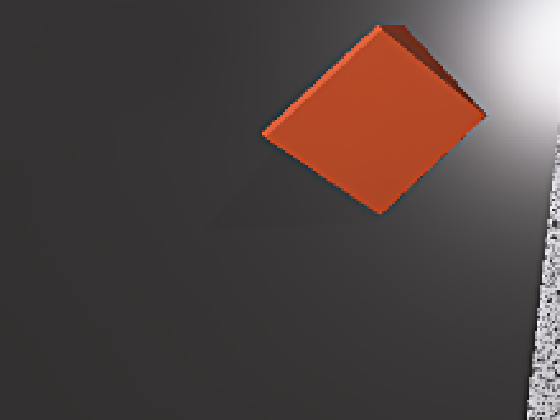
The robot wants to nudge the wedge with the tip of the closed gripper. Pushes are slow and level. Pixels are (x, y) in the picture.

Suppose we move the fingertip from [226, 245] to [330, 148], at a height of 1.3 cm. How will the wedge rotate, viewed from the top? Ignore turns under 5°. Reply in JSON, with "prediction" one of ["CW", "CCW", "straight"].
{"prediction": "straight"}
